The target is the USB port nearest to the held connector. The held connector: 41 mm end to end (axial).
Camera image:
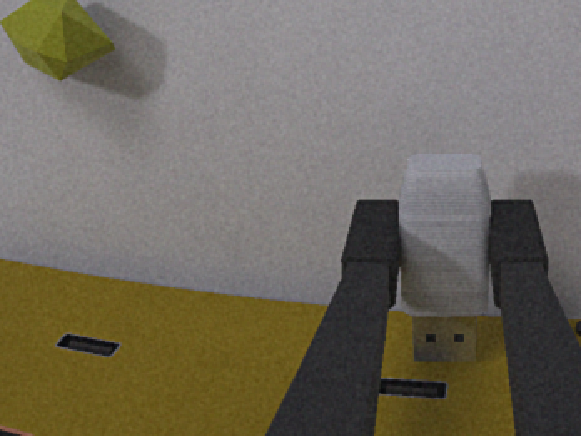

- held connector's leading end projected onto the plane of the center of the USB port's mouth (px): (444, 366)

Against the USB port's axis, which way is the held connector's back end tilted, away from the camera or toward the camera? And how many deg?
1° toward
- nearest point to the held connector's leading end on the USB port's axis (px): (411, 377)
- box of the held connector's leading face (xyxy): [413, 349, 476, 362]
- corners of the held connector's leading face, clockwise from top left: (413, 349), (475, 349), (476, 362), (413, 362)

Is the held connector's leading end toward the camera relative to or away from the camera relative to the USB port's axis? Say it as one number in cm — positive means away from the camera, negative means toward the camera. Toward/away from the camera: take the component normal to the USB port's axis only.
0.8
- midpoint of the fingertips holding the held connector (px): (444, 224)
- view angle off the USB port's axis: 55°
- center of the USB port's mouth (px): (411, 388)

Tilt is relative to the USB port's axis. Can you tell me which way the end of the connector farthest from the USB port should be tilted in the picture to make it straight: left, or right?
Right

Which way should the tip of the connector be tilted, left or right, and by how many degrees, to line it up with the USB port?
Left, 2 degrees
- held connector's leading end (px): (444, 356)
